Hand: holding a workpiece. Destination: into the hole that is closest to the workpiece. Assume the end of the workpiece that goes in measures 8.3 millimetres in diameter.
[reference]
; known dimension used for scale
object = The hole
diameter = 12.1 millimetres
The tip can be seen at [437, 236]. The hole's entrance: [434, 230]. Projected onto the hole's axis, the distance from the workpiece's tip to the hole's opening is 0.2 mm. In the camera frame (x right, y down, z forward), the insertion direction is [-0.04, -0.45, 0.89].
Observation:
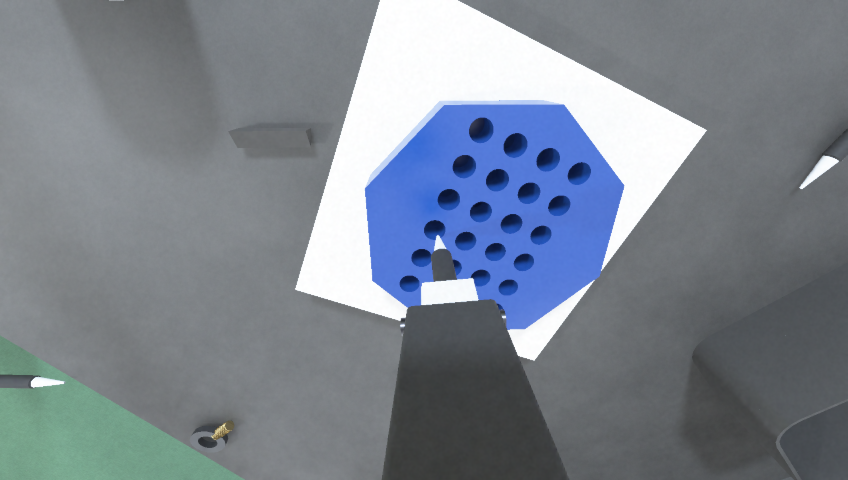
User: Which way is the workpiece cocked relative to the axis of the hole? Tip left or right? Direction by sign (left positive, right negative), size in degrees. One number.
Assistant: 0

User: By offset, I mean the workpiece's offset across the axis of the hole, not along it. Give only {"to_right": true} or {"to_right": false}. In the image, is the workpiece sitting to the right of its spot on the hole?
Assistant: {"to_right": true}

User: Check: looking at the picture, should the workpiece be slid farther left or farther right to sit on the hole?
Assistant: Farther left

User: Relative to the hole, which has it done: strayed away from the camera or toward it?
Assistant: away

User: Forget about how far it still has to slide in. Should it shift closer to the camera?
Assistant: Yes

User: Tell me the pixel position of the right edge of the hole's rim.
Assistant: [445, 228]

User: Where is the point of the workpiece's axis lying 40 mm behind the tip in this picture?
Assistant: [444, 275]

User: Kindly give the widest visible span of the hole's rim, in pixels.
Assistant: 22 px

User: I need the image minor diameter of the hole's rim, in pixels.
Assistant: 20 px

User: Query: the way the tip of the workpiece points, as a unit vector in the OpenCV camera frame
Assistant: [-0.04, -0.45, 0.89]

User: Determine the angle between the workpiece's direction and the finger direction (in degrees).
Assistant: 2 deg

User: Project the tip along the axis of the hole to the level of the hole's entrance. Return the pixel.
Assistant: [437, 236]
